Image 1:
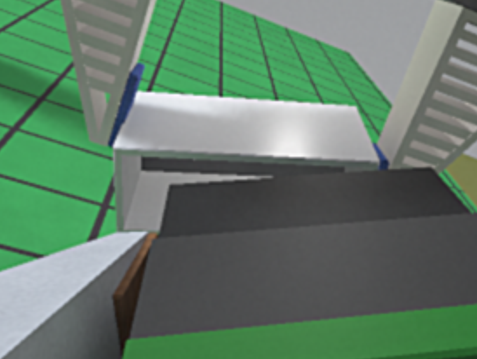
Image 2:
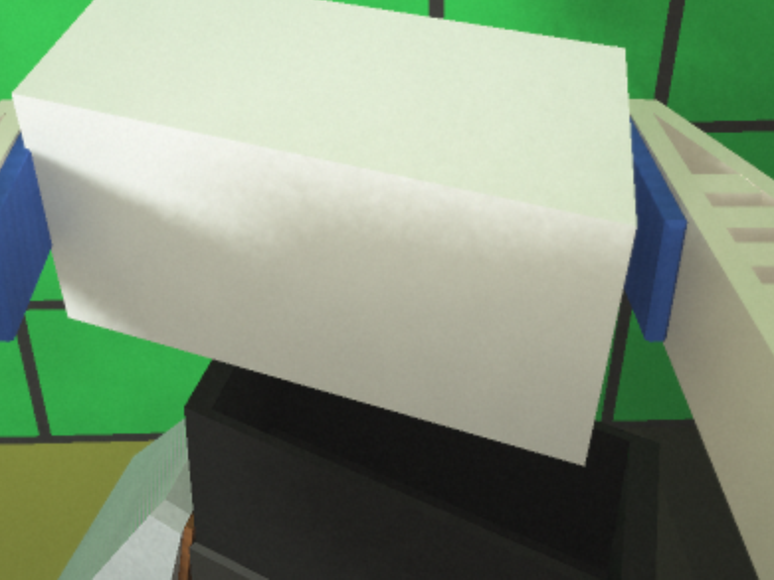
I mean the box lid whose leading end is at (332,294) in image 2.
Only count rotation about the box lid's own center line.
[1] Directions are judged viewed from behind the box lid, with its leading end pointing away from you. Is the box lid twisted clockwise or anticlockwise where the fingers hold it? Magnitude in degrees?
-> 16 degrees clockwise
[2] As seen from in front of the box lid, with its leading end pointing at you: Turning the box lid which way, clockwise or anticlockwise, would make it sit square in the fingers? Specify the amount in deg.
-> 16 degrees clockwise
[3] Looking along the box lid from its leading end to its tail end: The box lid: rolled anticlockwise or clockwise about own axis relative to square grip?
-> Anticlockwise
